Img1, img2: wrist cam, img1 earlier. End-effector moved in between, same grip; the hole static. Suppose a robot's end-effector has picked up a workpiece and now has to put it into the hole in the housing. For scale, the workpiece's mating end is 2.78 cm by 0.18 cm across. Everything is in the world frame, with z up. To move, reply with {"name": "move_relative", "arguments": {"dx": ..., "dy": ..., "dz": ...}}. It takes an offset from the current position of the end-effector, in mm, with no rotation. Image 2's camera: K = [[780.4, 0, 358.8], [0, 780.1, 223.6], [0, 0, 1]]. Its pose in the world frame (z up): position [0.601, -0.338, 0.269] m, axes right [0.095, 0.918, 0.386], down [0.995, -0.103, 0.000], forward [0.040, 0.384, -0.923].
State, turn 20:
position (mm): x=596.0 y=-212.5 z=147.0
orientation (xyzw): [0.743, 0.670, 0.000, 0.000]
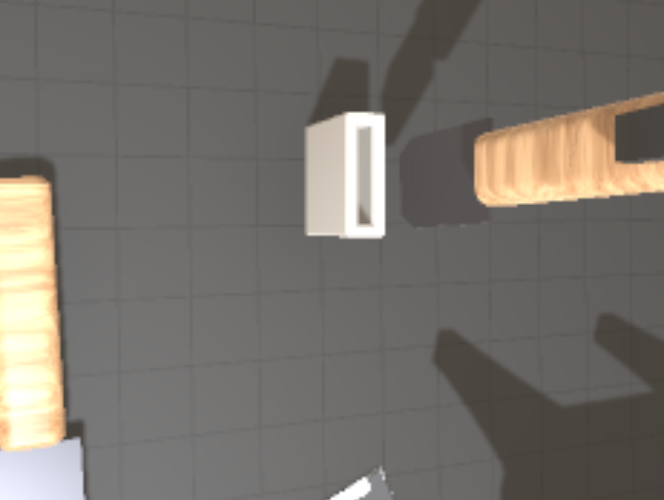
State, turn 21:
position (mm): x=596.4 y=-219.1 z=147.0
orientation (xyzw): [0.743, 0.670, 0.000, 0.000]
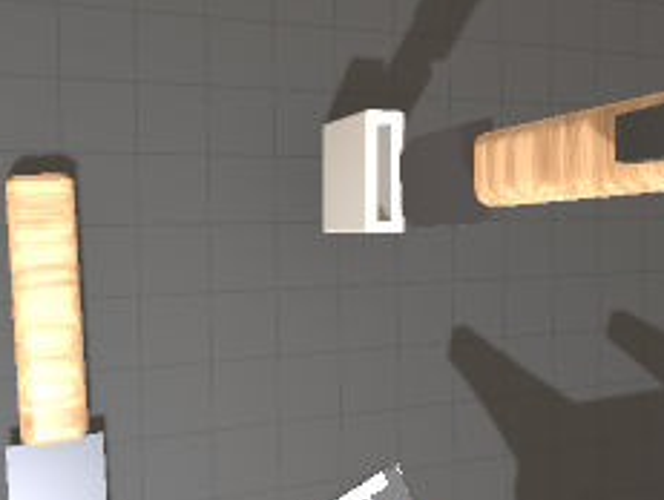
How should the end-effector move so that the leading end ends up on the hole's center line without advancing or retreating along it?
{"name": "move_relative", "arguments": {"dx": -4.6, "dy": -3.9, "dz": 0.0}}
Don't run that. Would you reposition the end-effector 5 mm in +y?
{"name": "move_relative", "arguments": {"dx": 0.0, "dy": 5.0, "dz": 0.0}}
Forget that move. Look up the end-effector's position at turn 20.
x=596.0 y=-212.5 z=147.0
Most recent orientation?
[0.743, 0.670, 0.000, 0.000]
